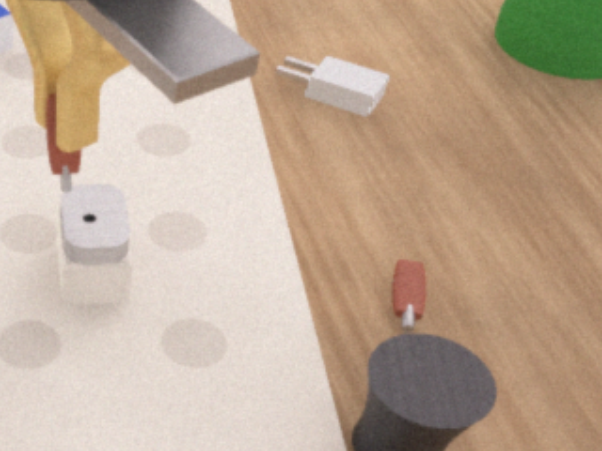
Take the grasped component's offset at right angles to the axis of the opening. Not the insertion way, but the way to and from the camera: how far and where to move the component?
1.4 mm farther from the camera

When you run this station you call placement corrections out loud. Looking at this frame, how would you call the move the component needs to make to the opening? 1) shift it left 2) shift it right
2

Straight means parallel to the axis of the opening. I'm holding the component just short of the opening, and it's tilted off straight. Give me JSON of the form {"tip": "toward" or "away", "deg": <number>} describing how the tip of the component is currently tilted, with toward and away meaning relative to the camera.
{"tip": "toward", "deg": 6}

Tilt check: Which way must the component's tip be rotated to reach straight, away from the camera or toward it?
The tip must be rotated 6° away from the camera.

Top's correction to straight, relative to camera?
6° toward the camera.
